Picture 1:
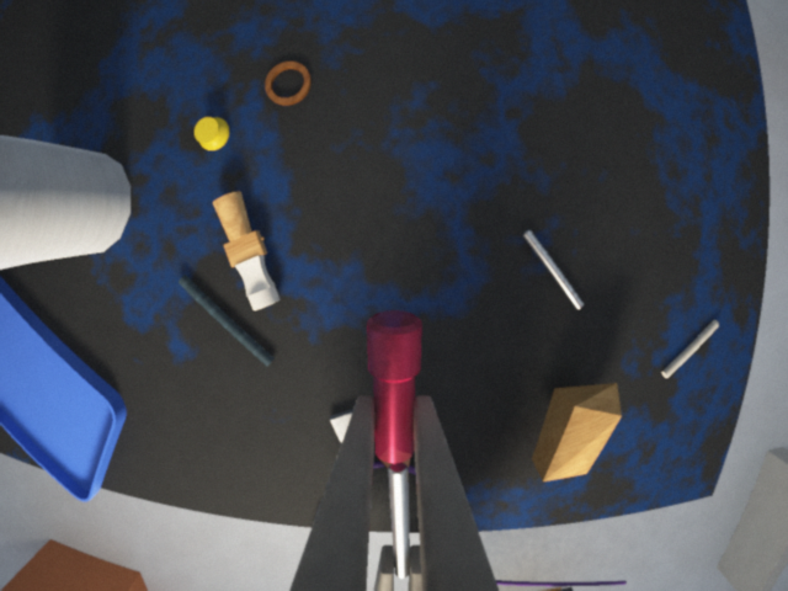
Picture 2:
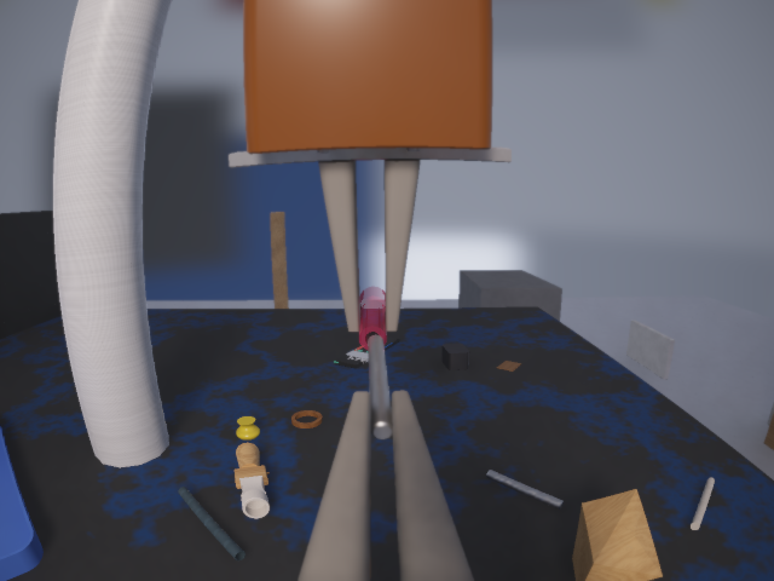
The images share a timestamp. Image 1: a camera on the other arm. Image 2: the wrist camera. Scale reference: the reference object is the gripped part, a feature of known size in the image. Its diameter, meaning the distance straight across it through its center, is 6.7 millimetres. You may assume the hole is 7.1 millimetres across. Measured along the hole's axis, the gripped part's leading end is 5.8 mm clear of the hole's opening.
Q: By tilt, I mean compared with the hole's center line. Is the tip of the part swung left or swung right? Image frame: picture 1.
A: It's swung left.

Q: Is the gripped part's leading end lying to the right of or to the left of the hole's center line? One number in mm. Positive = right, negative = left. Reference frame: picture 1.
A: +1

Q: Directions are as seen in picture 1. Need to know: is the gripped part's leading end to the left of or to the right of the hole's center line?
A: right

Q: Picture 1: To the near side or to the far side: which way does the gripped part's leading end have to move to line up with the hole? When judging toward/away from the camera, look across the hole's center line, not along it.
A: far side

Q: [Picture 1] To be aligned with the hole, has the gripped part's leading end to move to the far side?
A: yes

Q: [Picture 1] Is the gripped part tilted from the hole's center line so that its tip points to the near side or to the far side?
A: far side

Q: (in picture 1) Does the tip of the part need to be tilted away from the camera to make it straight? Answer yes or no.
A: no
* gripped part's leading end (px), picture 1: (398, 467)
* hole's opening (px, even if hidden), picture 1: (394, 451)
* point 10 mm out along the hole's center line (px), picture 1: (394, 472)
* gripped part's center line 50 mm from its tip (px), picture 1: (401, 555)
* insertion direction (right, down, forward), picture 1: [0.00, -0.94, -0.33]
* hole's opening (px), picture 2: (372, 338)
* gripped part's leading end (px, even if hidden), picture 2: (375, 341)
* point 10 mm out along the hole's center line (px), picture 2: (372, 349)
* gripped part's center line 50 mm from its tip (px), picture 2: (380, 407)
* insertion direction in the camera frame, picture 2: [-0.02, -0.36, 0.93]
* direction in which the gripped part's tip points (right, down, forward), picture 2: [-0.06, -0.32, 0.94]
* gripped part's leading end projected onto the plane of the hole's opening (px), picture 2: (375, 335)
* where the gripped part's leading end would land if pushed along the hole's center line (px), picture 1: (398, 454)

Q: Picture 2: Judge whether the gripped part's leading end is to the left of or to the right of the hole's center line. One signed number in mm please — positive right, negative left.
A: +1

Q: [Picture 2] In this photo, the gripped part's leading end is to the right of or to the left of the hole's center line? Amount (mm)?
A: right, 1 mm
